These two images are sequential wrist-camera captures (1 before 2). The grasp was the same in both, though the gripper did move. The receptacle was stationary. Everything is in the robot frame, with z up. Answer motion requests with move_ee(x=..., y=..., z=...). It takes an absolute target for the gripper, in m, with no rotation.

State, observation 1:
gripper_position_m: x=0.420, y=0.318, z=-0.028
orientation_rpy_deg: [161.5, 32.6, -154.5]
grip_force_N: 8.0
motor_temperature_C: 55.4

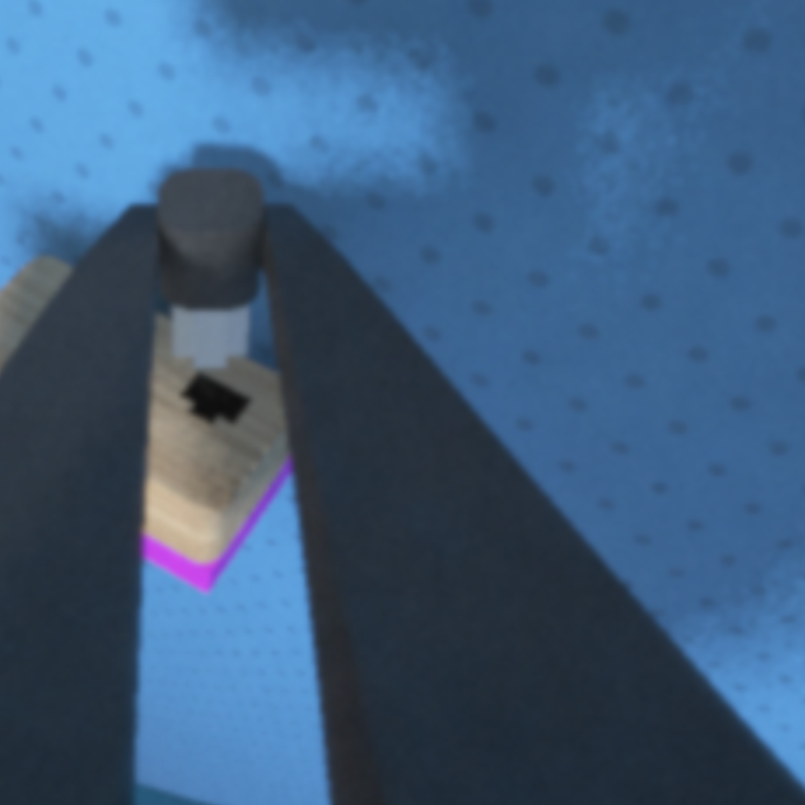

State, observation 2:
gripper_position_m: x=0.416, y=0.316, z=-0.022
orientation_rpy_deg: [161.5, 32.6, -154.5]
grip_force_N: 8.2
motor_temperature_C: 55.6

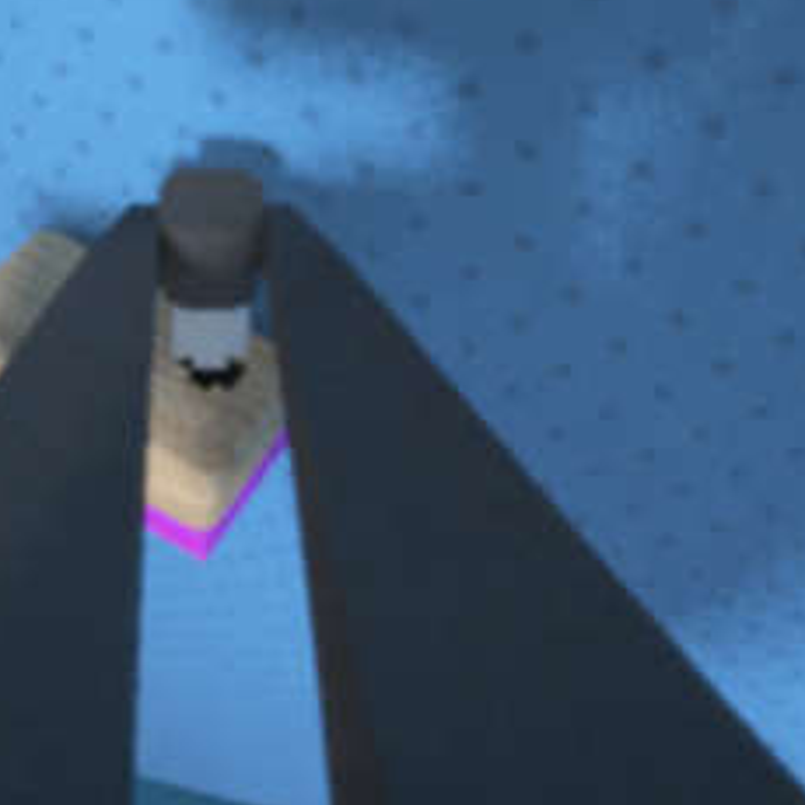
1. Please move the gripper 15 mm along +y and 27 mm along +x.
move_ee(x=0.443, y=0.331, z=-0.022)
